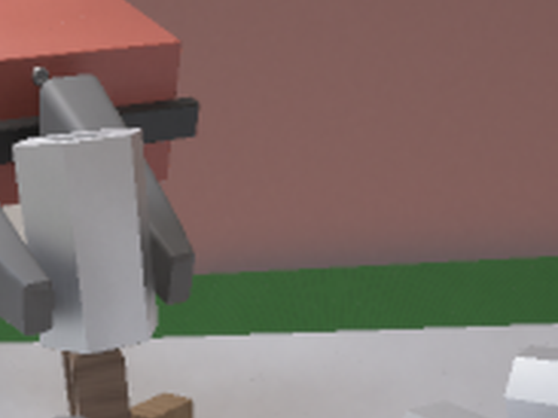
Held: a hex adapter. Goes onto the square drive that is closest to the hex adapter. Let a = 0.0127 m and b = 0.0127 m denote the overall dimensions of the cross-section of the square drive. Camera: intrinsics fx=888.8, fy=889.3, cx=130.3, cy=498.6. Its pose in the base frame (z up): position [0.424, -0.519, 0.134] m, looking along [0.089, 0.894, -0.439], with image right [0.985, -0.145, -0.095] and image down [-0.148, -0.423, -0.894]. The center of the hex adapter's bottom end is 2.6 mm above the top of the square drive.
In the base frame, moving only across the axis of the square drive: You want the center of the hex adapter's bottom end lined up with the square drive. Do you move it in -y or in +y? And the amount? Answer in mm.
Hard to tell from this view: somewhere between 3.0 mm -y and 8.0 mm +y. A closer look or another angle would help.
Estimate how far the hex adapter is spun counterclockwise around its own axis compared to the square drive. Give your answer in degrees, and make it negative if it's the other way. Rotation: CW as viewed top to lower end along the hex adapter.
12
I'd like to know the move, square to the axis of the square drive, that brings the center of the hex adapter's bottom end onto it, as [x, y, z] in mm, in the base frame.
[-1.6, -0.4, 0.0]
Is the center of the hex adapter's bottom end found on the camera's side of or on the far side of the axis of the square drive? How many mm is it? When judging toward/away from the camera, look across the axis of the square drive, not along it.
Hard to tell from this view: probably between 6.0 mm to the camera's side and 6.0 mm to the far side. I'd look again from closer, or from another side.
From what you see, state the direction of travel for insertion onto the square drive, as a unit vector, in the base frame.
[0.00, 0.00, -1.00]
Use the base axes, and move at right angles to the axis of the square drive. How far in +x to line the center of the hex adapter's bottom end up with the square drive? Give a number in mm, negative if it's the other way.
-1.6
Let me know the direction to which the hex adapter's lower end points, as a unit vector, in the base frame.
[0.00, 0.00, -1.00]
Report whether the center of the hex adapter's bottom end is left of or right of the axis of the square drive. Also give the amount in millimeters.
right, 1.6 mm
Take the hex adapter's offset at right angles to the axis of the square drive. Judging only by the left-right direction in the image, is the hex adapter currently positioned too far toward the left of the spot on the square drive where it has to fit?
No
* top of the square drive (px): (95, 347)
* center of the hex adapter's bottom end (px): (100, 336)
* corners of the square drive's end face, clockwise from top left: (72, 344), (113, 339), (119, 350), (75, 356)
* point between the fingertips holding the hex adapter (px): (113, 296)
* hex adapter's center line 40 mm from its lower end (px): (80, 160)
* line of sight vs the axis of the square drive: 74 degrees
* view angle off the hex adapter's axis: 75 degrees
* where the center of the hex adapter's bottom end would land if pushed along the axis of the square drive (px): (101, 346)
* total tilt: 0 degrees
